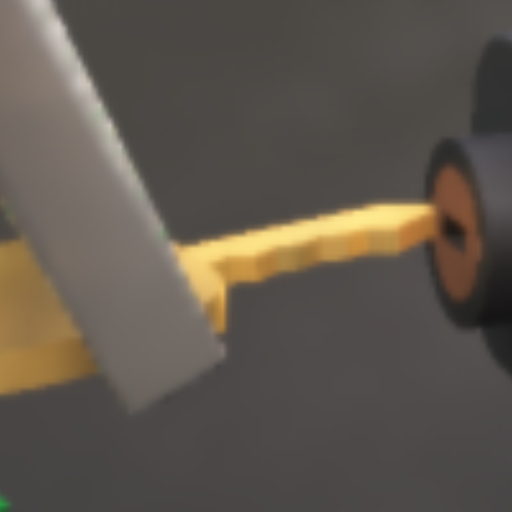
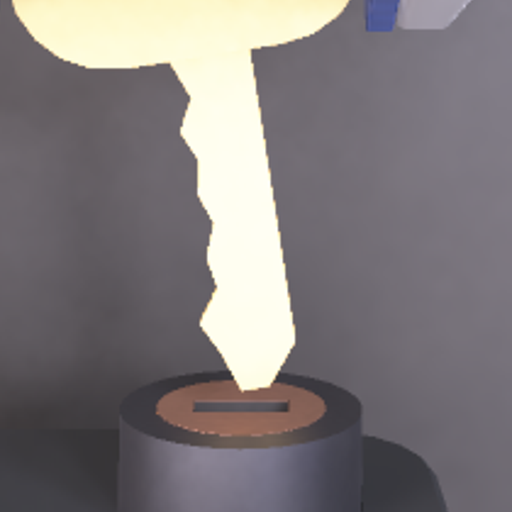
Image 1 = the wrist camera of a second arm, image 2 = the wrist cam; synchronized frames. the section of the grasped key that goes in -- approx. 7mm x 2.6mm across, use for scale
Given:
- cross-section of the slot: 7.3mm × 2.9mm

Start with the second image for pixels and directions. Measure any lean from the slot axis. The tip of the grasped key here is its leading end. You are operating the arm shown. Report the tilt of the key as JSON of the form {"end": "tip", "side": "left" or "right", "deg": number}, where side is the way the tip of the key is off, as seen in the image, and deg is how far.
{"end": "tip", "side": "right", "deg": 10}
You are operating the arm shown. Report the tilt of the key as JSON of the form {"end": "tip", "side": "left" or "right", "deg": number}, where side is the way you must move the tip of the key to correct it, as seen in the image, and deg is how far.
{"end": "tip", "side": "left", "deg": 10}
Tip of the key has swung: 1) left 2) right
2
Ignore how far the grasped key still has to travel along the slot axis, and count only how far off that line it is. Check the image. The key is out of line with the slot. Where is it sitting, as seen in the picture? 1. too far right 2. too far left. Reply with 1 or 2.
1
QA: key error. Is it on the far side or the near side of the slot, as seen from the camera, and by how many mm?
Near side, 1 mm
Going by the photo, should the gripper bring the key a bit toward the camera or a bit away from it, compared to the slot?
A bit away from the camera, 1 mm.
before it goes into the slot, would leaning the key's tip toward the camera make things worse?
yes
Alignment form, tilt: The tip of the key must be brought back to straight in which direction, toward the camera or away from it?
The tip must be brought back 4° away from the camera.
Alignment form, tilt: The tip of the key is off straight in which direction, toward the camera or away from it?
The tip is off straight by 4° toward the camera.
